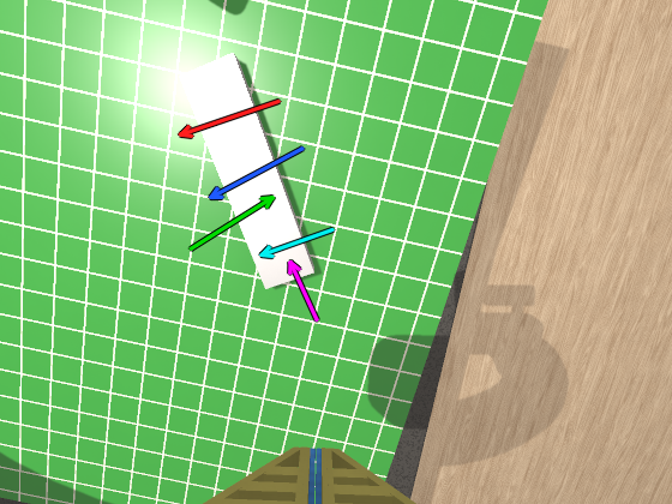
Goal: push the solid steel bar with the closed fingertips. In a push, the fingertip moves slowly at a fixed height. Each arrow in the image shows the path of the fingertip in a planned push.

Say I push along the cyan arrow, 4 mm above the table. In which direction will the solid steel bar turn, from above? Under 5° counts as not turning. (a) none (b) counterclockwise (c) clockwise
c
